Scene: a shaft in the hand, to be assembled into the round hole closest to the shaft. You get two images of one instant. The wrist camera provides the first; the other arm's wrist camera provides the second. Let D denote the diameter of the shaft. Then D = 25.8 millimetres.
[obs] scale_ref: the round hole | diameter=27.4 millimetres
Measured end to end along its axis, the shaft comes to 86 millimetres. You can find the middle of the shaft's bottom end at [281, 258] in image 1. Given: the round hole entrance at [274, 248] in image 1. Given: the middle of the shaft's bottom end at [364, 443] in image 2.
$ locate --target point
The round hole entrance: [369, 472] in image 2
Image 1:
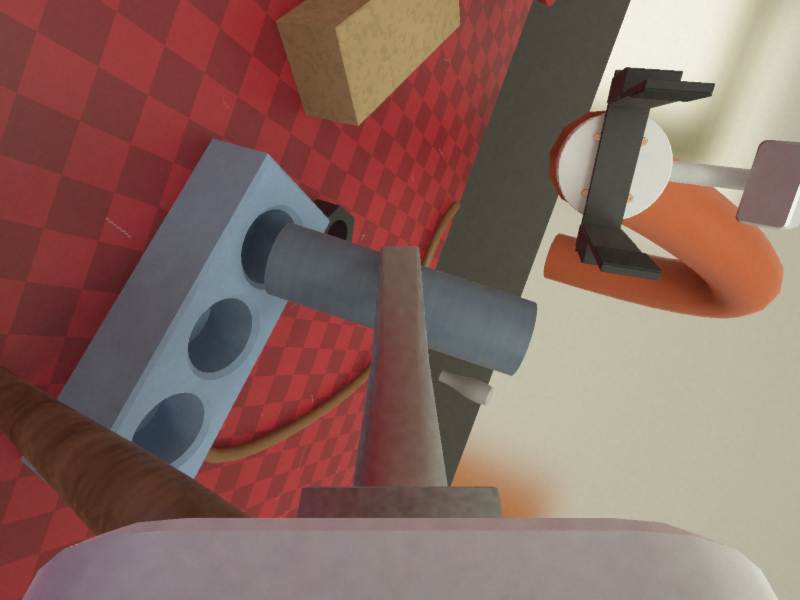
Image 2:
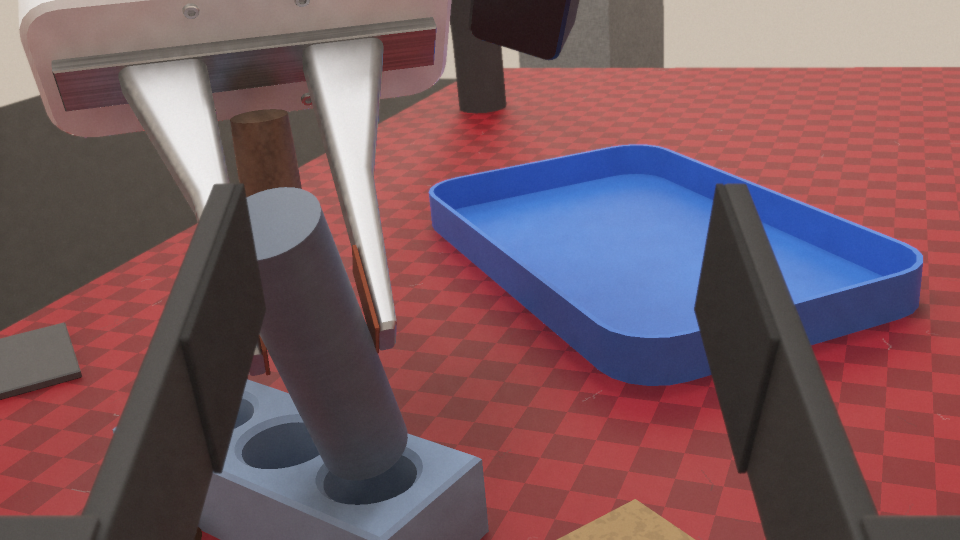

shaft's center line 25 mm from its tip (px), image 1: [350, 281]
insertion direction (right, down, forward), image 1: [-0.85, -0.32, 0.42]
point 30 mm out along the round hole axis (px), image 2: [356, 381]
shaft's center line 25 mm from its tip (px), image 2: [340, 388]
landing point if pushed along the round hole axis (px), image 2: [367, 464]
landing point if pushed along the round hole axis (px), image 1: [265, 252]
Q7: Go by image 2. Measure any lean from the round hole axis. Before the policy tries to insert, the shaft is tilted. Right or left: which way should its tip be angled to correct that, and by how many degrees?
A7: Left, 9.9 degrees
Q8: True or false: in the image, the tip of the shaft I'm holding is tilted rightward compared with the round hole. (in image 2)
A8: True
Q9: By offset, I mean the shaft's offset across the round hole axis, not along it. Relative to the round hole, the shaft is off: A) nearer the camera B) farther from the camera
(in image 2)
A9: B
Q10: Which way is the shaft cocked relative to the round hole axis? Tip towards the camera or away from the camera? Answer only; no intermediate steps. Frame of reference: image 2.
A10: away
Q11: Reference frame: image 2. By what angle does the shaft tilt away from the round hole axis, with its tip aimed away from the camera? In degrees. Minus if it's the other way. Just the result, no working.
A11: 19.0
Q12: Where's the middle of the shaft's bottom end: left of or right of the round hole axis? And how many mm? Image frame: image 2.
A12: 0 mm
